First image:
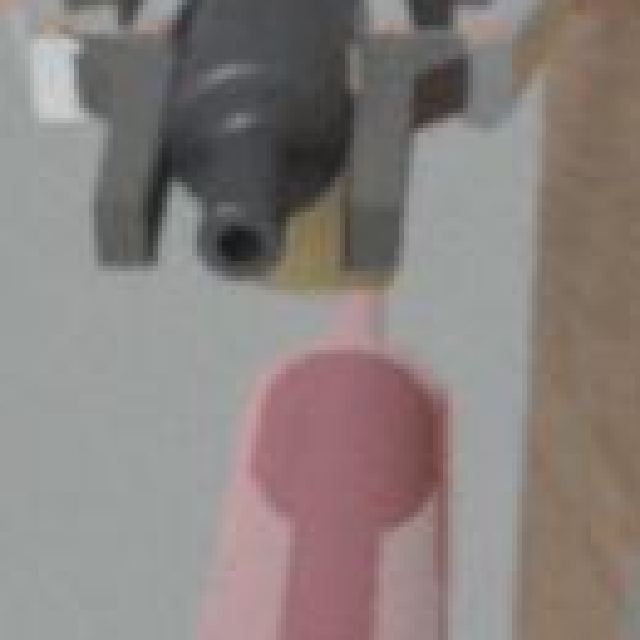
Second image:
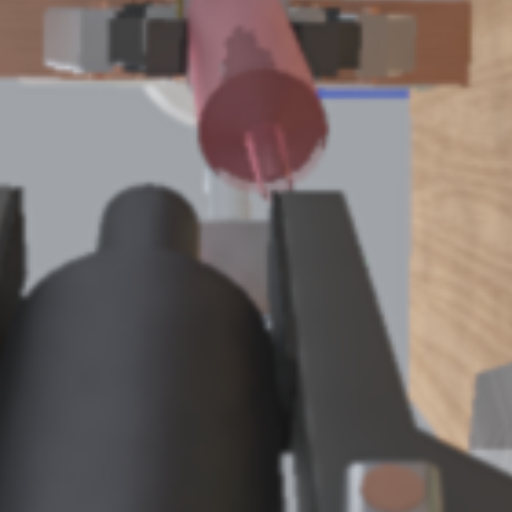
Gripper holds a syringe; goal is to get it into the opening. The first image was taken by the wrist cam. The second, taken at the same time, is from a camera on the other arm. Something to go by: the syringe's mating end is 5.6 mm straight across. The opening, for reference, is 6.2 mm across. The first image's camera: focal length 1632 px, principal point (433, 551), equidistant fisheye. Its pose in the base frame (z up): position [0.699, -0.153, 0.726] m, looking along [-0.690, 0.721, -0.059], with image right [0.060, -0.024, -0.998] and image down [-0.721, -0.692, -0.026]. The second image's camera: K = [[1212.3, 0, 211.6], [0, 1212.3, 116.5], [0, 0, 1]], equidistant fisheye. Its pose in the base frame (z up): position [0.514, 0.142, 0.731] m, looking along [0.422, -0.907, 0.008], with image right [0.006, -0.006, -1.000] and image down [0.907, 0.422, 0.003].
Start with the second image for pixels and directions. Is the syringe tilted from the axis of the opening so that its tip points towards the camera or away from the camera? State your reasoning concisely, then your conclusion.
Tip at (277, 189)
50 mm back along its center line: (251, 83)
If it were straight, that would be at (261, 52)
The difference has a component of 30.4 px away from the camera
At about 5.31 px/mm, that's 30.4 / 5.31 = 5.7 mm
Its rear end leans asin(5.7 / 50) = 7° that way, so its tip points towards the camera
Answer: towards
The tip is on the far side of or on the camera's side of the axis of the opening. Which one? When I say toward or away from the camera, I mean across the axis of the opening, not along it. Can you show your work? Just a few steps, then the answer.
Tip at (277, 189), opening at (150, 226)
Gap along the axis ≈ 24.9 mm
Pushed straight in, it lands at (288, 290)
Its miss has a component of 66.9 px away from the camera
Scale that way ≈ 7.35 px/mm
Offset = 66.9 / 7.35 = 9.1 mm
Answer: far side
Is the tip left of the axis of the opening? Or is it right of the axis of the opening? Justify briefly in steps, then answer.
Tip at (277, 189), opening at (150, 226)
Gap along the axis ≈ 24.9 mm
Pushed straight in, it lands at (288, 290)
Its miss has a component of 136.7 px right
Scale that way ≈ 8.65 px/mm
Offset = 136.7 / 8.65 = 15.8 mm
Answer: right
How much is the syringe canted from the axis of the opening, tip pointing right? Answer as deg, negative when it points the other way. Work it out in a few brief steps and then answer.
Tip at (277, 189)
50 mm back along its center line: (251, 83)
If it were straight, that would be at (261, 52)
The difference has a component of 10.7 px left
At about 5.76 px/mm, that's 10.7 / 5.76 = 1.9 mm
Its rear end leans asin(1.9 / 50) = 2° that way, so its tip points right
Answer: +2
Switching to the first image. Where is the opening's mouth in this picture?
(239, 245)
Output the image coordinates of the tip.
(362, 304)
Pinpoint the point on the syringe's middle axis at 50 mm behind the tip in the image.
(332, 579)
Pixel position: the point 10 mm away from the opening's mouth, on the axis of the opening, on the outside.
(232, 290)
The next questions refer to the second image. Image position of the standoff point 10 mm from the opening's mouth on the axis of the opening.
(153, 184)
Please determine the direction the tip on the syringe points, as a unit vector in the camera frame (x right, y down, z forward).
[0.04, 0.31, -0.95]
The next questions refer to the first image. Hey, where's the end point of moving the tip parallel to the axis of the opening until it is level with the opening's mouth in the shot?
(366, 190)
